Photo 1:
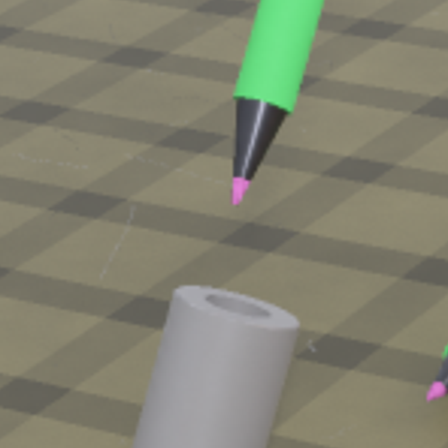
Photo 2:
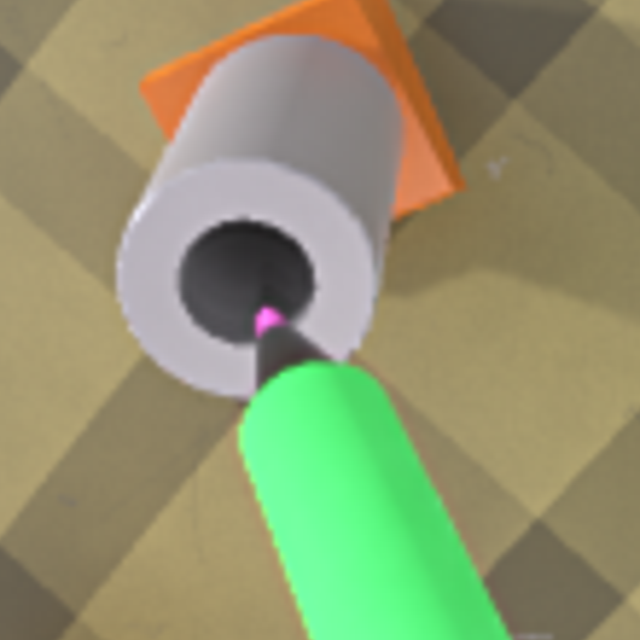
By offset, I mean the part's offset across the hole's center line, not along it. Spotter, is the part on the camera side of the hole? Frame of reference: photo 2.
Yes
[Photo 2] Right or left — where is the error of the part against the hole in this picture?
Right
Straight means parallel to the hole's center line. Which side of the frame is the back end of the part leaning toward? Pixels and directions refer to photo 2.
Right
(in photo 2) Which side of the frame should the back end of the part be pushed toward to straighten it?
Left
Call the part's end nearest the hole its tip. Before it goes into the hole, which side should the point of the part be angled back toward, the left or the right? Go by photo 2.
It should be angled back toward the right.
